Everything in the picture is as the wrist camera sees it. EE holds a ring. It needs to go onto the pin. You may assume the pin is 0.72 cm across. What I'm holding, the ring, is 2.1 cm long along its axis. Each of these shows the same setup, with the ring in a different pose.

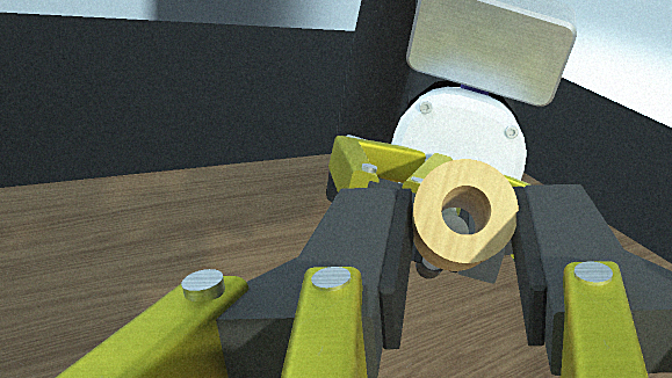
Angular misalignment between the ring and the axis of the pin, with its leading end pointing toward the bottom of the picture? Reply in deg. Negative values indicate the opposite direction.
0
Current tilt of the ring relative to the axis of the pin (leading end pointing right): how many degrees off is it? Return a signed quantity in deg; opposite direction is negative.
0
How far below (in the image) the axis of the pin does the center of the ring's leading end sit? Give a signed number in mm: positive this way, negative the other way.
0.0
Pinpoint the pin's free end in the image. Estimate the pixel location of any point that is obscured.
[451, 232]

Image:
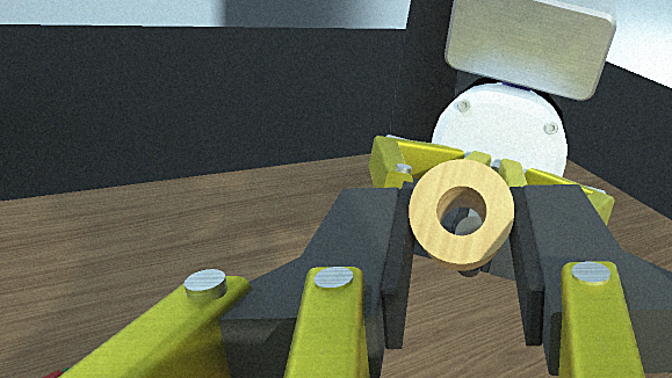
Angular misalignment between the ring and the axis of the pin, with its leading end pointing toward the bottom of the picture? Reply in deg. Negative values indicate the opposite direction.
0
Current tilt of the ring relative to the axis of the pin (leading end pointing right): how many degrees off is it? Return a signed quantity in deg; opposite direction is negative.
0
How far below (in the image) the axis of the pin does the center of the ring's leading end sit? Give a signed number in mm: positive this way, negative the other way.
-0.5
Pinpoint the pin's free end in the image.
[473, 234]

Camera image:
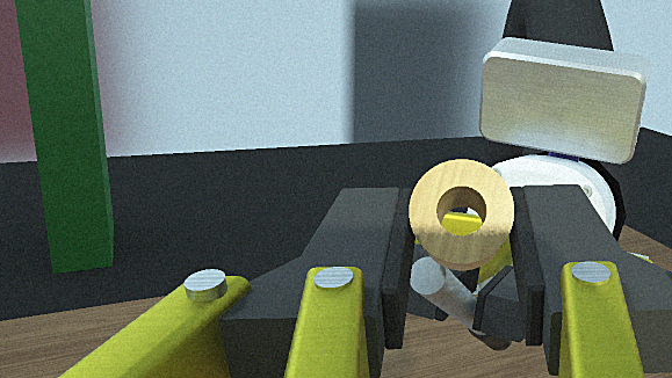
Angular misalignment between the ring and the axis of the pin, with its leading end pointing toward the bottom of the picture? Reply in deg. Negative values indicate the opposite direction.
-10
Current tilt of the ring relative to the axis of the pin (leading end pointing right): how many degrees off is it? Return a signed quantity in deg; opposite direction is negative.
-11
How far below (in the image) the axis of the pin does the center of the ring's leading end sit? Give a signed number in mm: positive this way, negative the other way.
-8.3
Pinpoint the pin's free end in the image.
[427, 275]

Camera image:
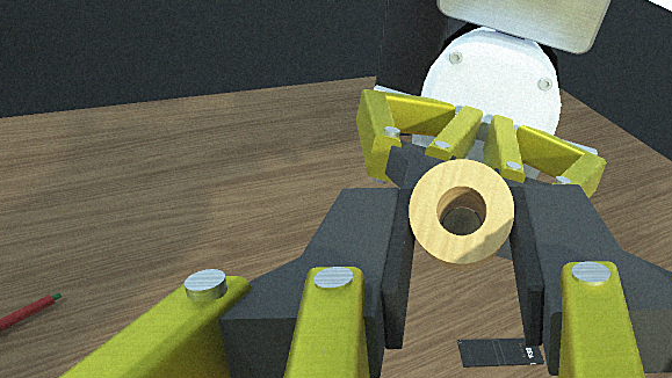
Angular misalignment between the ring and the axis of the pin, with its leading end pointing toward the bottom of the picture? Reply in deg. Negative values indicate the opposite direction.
8
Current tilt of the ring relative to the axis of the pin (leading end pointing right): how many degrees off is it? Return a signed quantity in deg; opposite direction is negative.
1
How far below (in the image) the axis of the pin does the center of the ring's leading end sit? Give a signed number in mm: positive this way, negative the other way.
0.1
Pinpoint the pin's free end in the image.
[461, 226]

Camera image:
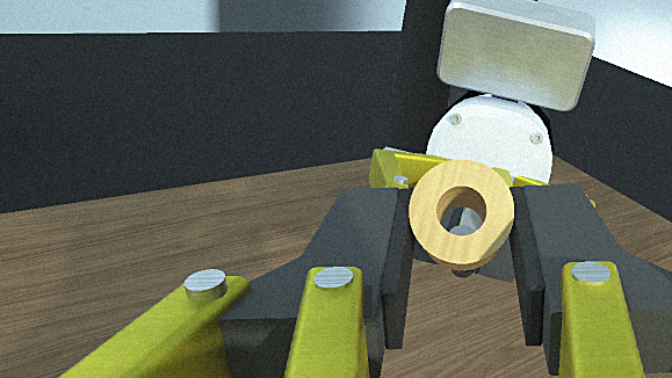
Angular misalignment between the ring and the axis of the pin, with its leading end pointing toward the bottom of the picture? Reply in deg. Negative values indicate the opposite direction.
0
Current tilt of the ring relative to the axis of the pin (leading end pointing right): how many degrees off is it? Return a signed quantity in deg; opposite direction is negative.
0
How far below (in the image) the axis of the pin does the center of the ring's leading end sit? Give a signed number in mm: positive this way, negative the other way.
0.0
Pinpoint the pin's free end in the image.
[462, 240]

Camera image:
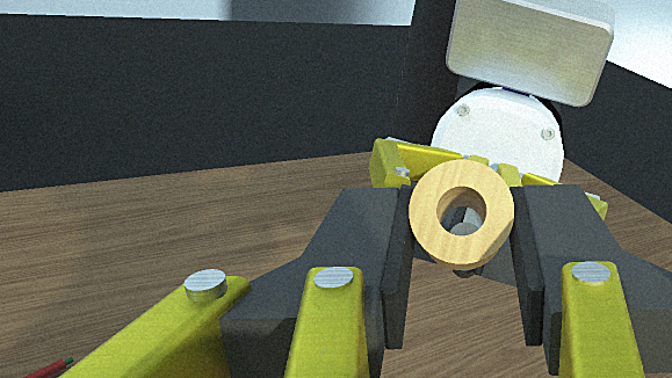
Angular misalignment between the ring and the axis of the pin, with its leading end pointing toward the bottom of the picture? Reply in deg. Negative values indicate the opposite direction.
0
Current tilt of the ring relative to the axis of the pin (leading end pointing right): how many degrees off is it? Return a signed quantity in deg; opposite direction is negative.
0
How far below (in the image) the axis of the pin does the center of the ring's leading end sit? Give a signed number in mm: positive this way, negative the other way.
-1.2
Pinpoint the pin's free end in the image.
[465, 239]

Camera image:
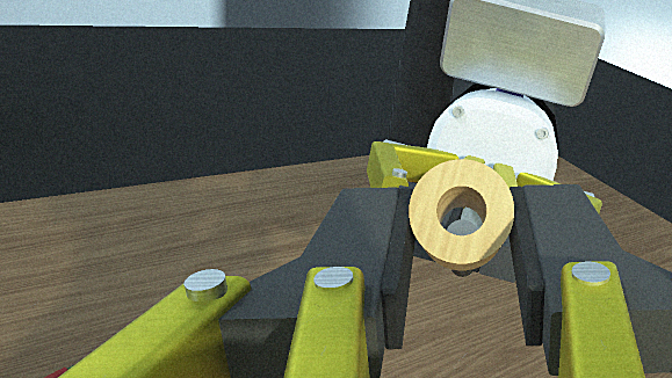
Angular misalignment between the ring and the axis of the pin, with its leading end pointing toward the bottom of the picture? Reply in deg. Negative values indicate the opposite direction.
0
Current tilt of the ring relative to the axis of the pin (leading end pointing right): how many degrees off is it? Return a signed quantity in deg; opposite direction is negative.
0
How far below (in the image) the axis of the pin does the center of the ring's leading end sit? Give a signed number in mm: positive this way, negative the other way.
0.0
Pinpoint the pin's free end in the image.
[462, 236]

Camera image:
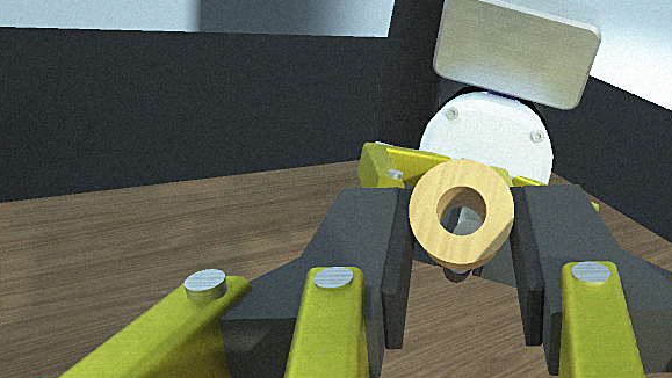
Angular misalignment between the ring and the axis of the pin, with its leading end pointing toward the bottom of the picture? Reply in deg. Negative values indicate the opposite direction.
-1
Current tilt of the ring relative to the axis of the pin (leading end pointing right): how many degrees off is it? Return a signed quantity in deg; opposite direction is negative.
2
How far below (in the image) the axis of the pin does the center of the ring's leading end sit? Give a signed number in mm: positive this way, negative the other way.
-0.7
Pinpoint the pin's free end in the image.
[470, 237]
